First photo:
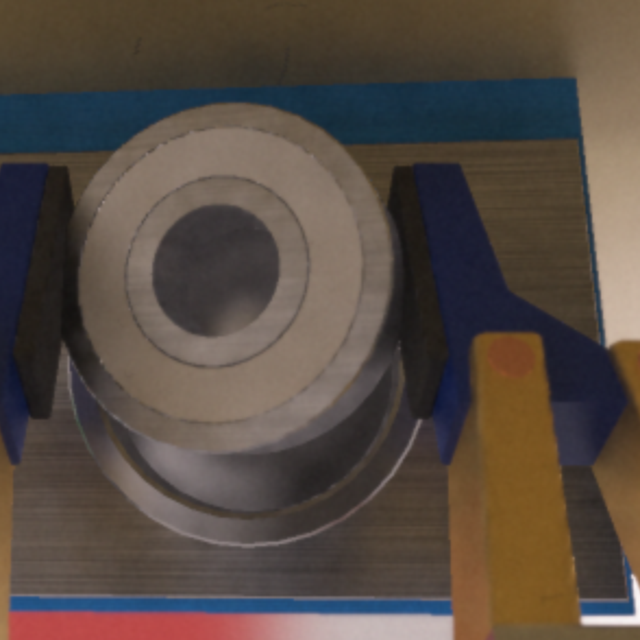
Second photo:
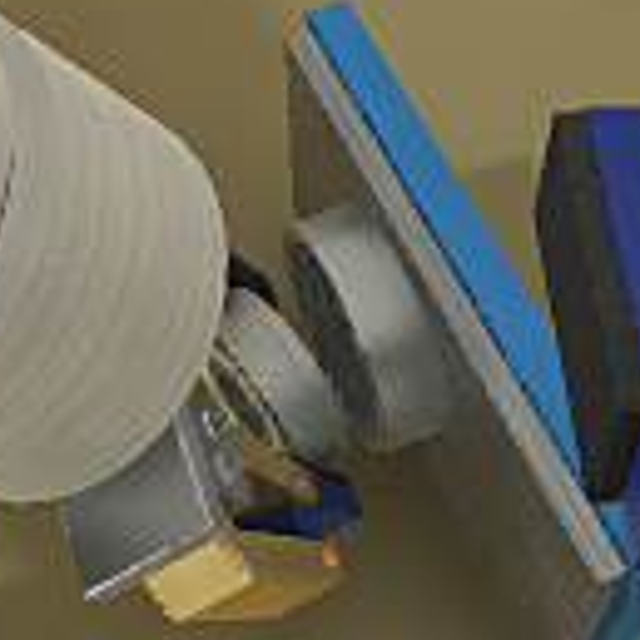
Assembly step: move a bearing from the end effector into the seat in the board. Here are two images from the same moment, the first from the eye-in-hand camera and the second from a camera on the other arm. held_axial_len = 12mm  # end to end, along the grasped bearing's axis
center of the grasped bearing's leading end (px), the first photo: (245, 287)
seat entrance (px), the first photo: (246, 352)
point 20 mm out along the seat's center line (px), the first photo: (235, 329)
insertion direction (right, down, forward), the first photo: [0.07, 0.28, 0.96]
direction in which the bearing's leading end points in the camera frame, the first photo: [0.30, 0.25, 0.92]
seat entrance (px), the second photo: (331, 340)
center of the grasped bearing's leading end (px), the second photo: (289, 370)
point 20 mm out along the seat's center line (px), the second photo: (238, 379)
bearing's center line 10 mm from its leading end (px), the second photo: (249, 398)
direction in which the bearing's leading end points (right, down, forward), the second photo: [0.80, -0.51, 0.30]
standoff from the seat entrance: 0.92 cm
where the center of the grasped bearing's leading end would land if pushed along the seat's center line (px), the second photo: (330, 353)
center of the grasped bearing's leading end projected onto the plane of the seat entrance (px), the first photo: (249, 301)
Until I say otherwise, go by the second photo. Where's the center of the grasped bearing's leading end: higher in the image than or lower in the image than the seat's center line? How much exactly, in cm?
0.23 cm lower
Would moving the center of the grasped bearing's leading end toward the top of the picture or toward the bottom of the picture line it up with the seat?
up
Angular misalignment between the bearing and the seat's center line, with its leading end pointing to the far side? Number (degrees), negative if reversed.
6
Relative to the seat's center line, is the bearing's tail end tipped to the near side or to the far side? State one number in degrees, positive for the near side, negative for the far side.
6
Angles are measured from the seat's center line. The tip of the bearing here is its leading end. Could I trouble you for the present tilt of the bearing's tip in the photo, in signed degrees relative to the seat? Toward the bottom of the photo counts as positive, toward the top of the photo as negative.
-12°
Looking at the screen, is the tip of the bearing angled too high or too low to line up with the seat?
Too high
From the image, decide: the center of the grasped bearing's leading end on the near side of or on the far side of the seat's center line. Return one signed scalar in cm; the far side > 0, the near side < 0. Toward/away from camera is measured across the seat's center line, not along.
0.65
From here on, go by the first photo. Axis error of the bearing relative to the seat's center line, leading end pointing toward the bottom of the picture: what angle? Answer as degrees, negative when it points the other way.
-1
